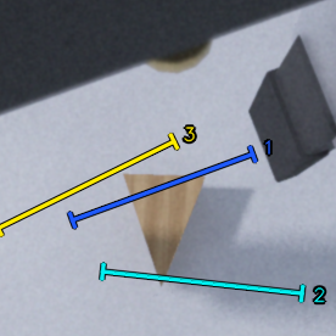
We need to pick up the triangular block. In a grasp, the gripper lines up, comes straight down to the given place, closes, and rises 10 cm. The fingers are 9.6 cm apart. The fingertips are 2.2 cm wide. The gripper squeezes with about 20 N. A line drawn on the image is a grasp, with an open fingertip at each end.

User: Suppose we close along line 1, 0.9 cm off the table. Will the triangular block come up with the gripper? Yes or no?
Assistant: Yes
